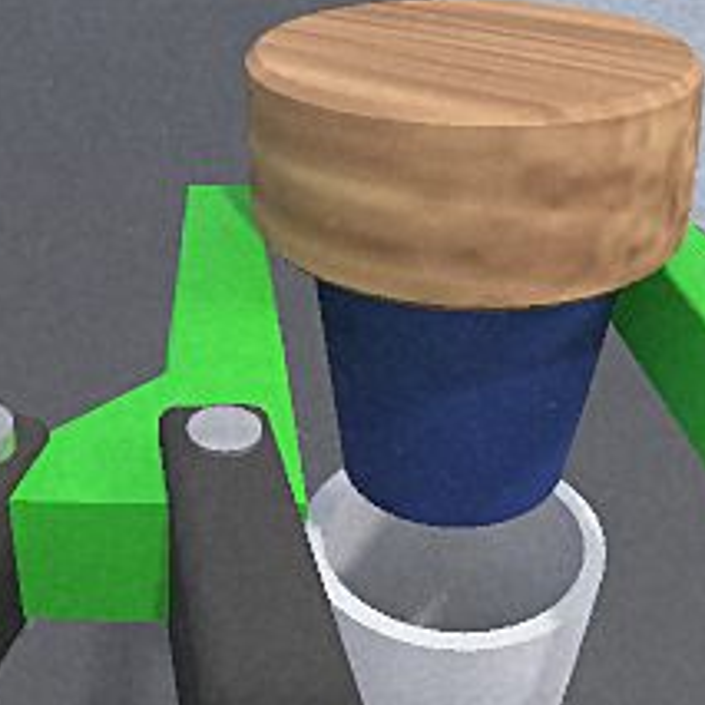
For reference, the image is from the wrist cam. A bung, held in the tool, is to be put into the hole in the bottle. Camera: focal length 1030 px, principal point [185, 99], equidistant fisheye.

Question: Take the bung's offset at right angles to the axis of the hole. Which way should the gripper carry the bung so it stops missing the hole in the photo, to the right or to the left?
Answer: It should carry it to the right.
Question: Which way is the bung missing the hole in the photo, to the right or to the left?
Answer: It's missing it to the left.
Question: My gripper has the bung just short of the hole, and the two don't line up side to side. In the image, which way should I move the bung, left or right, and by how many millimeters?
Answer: Right, 1.5 mm
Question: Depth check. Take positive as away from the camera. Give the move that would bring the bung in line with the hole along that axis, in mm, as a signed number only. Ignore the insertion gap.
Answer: +1.0
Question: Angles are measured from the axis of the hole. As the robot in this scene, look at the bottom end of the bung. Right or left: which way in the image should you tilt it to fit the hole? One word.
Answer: left
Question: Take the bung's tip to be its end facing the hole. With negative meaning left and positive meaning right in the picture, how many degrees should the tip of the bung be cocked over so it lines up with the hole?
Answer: -3°
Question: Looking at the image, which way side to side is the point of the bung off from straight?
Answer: Right
